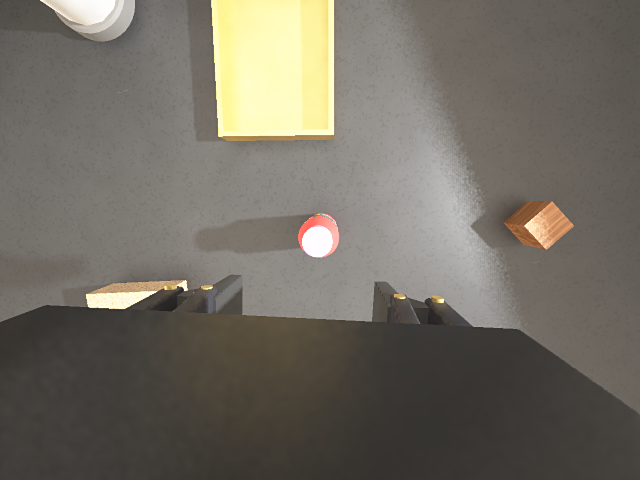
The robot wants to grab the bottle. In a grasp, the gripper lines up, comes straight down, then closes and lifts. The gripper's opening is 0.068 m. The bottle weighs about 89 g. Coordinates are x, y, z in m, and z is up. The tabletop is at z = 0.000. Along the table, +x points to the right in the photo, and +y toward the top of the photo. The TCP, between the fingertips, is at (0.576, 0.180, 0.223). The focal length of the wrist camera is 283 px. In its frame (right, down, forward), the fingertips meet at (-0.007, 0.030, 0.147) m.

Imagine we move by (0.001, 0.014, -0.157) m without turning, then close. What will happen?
It's held firmly, and lifts cleanly.
